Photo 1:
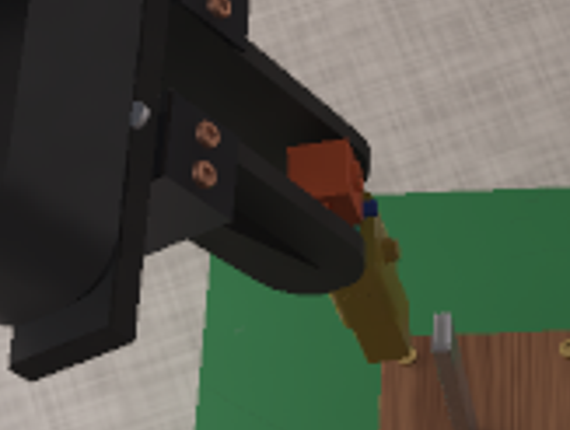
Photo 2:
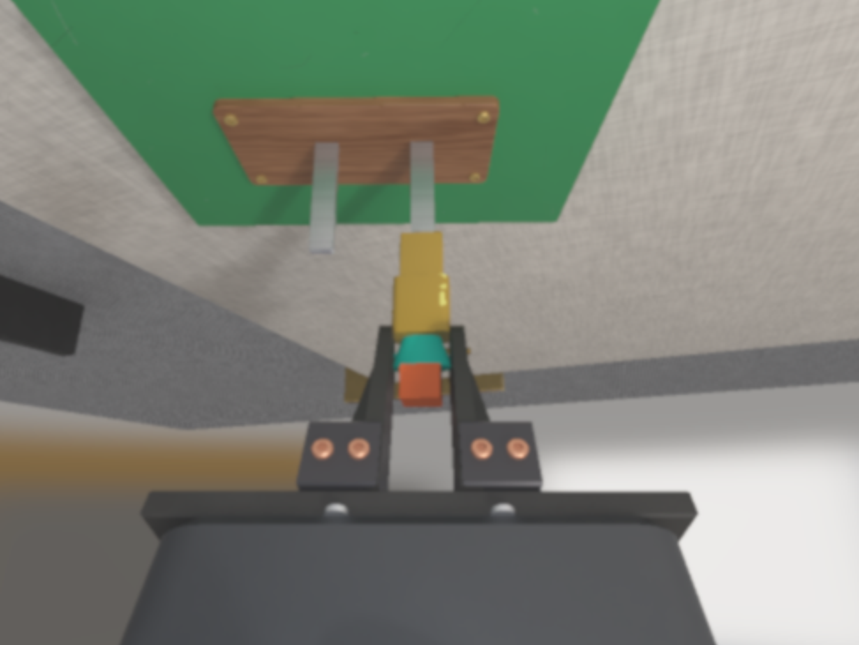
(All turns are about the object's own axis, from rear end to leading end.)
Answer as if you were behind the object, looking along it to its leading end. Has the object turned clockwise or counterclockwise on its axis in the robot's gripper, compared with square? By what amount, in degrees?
counterclockwise, 4.6 deg
